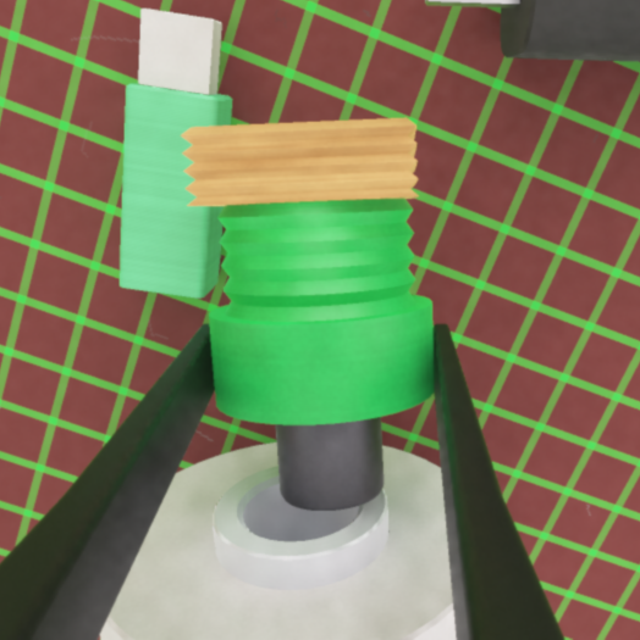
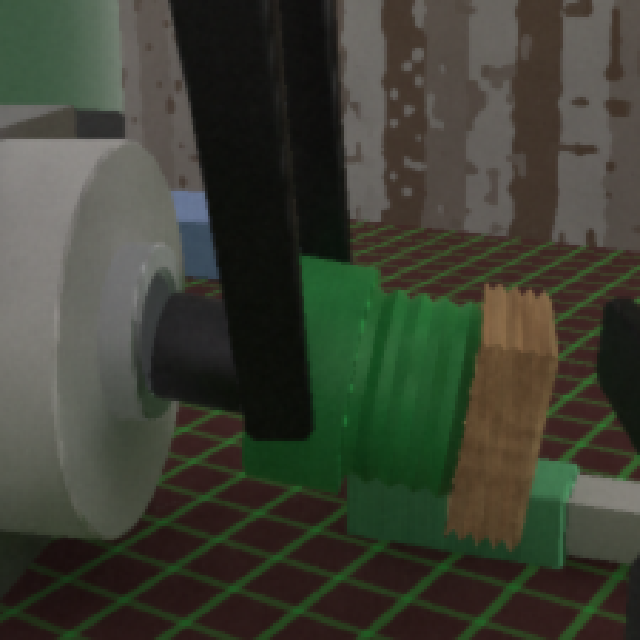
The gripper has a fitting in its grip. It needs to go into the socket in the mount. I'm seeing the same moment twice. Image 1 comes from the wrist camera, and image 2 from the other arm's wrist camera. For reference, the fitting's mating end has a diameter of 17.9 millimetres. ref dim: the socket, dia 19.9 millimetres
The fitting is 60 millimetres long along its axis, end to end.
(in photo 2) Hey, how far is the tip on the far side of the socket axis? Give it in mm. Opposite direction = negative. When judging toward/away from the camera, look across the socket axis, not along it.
-5

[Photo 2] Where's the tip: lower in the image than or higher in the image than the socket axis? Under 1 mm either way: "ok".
Lower

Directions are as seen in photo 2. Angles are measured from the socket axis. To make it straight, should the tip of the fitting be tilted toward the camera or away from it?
The tip should be tilted 4.2° away from the camera.

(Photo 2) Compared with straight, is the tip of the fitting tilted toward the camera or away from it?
The tip is tilted 4.2° toward the camera.

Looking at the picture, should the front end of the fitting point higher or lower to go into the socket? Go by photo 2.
lower
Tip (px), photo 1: (332, 490)
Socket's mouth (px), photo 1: (301, 503)
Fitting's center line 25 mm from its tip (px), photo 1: (324, 348)
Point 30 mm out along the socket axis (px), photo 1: (290, 340)
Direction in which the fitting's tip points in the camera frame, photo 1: [0.04, 0.99, 0.15]
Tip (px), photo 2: (165, 343)
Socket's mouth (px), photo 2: (161, 332)
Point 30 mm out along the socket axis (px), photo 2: (337, 340)
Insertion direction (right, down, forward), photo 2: [-0.97, -0.03, 0.24]
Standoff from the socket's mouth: 2 mm
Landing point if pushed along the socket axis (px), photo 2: (151, 343)
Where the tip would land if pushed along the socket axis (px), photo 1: (333, 502)

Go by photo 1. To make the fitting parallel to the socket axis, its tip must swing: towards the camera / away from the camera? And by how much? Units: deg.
8.9 deg away
